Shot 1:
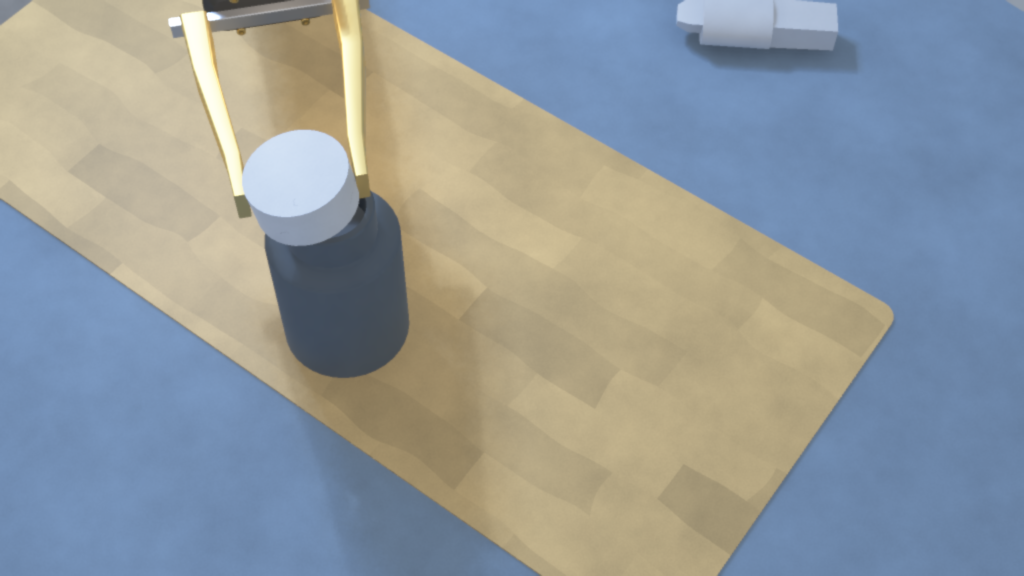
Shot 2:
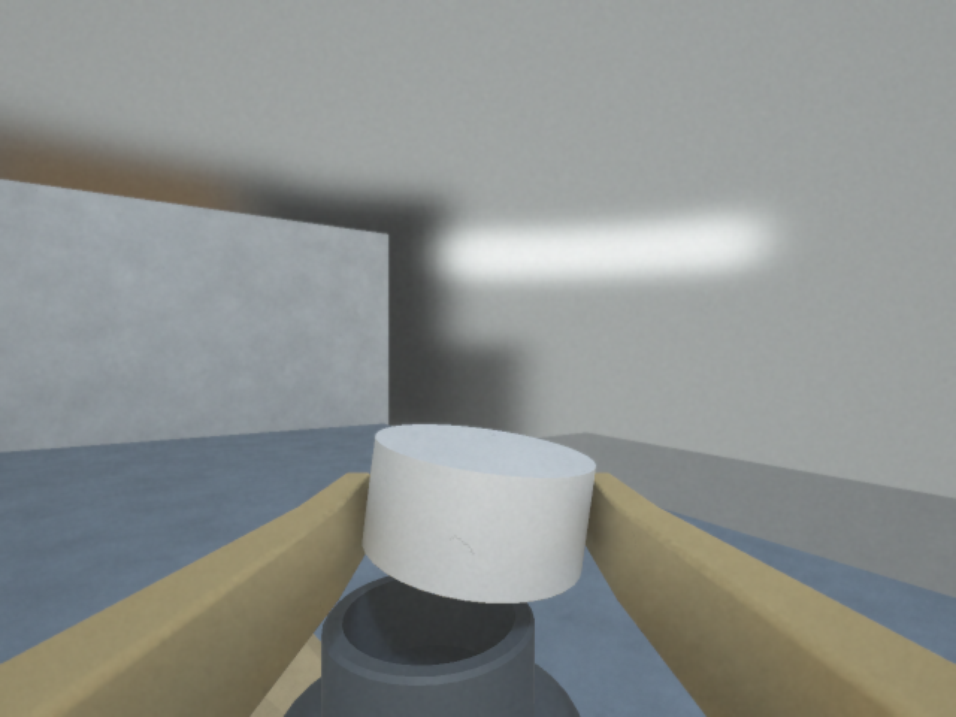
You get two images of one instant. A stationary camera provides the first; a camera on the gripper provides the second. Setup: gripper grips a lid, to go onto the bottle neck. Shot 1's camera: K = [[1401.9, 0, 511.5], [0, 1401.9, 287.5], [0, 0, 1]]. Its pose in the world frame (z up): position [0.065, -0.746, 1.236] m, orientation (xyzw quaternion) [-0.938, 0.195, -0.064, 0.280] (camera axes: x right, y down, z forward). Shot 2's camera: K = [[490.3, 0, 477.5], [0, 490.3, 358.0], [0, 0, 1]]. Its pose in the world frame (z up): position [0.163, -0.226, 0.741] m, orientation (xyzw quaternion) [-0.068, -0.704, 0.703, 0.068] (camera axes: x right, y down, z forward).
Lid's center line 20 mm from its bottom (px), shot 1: (297, 177)
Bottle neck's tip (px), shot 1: (327, 206)

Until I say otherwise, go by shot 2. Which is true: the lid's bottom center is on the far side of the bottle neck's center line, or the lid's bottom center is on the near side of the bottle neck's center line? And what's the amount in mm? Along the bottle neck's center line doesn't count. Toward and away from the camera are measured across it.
Far side, 4.7 mm
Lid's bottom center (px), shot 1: (307, 202)

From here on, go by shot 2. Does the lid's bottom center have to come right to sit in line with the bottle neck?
No
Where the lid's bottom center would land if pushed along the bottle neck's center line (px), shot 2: (472, 600)
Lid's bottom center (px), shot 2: (472, 546)
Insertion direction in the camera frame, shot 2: [0.00, 1.00, 0.00]
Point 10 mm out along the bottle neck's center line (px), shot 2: (430, 567)

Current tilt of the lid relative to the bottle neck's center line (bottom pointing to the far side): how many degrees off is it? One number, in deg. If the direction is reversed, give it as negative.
1

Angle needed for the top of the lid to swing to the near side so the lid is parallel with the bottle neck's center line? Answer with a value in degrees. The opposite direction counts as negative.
-1
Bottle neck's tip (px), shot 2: (430, 612)
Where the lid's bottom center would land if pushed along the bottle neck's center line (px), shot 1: (310, 218)
